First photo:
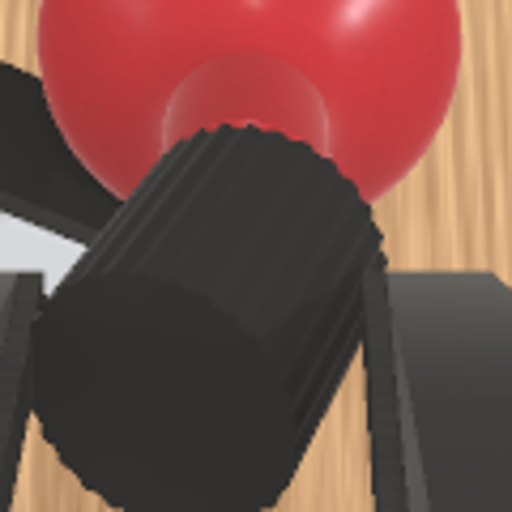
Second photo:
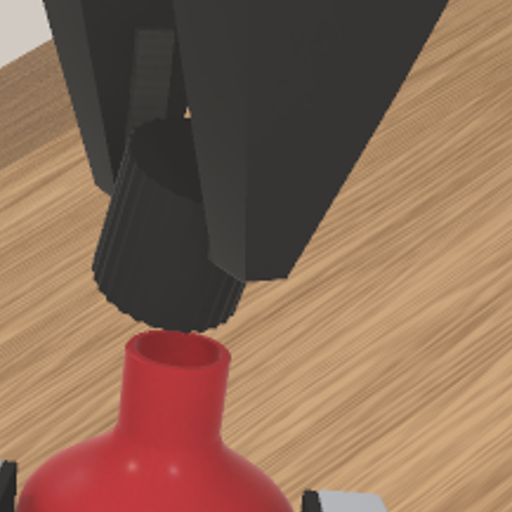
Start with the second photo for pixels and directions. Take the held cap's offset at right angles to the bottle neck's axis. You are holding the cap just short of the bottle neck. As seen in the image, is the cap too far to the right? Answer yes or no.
No
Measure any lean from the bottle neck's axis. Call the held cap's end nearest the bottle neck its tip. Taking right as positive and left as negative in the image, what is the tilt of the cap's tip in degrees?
-10°
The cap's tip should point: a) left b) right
b
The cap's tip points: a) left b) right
a
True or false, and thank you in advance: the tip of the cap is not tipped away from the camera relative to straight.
False
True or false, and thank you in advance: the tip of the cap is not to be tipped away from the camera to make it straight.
True
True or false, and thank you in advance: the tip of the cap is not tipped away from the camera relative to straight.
False
